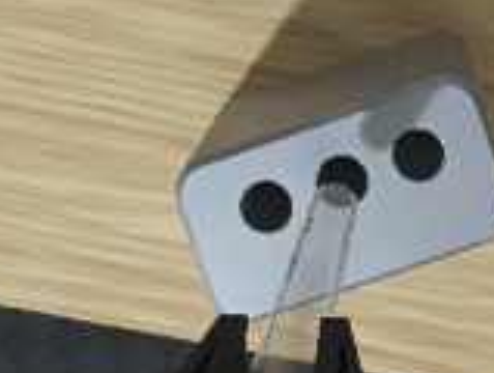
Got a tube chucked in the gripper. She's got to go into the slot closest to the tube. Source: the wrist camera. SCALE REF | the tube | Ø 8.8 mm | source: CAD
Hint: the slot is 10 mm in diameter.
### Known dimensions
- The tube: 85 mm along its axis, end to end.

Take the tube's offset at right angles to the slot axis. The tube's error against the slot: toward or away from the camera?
Away
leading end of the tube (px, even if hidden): (334, 205)
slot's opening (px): (342, 181)
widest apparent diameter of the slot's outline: 52 px
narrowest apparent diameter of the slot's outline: 51 px
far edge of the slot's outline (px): (338, 206)
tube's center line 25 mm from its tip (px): (319, 258)
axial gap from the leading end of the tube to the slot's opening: 9.1 mm
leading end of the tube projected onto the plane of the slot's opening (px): (337, 188)
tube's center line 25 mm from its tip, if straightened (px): (325, 259)
